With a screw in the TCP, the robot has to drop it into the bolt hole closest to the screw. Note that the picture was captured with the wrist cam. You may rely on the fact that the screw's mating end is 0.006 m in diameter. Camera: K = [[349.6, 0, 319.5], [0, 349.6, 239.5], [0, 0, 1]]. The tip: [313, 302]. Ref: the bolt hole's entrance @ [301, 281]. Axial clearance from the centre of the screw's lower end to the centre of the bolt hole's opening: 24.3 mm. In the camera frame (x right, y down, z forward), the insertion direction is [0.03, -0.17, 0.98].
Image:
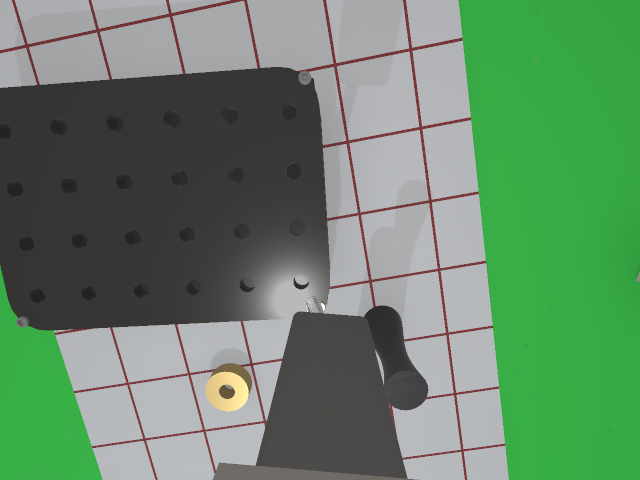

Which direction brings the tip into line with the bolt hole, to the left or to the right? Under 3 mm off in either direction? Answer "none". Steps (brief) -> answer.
Tip at [313, 302], bolt hole at [301, 281]
Gap along the axis ≈ 24.3 mm
Pushed straight in, it lands at [315, 284]
Its miss has a component of 14.7 px to the right
Scale that way ≈ 2.11 px/mm
Offset = 14.7 / 2.11 = 7.0 mm
Answer: left

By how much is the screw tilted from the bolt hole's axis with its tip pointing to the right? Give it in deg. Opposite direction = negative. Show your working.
Tip at [313, 302]
10 mm back along its center line: [315, 313]
If it were straight, that would be at [312, 311]
The difference has a component of 4.0 px to the right
At about 2.64 px/mm, that's 4.0 / 2.64 = 1.5 mm
Its tail end leans asin(1.5 / 10) = 9° that way, so its tip points to the left
Answer: -9

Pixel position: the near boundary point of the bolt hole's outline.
[302, 274]

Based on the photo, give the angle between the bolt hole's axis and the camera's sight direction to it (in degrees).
17

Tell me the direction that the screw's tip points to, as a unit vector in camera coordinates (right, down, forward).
[-0.12, -0.23, 0.97]

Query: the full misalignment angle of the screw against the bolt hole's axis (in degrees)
9
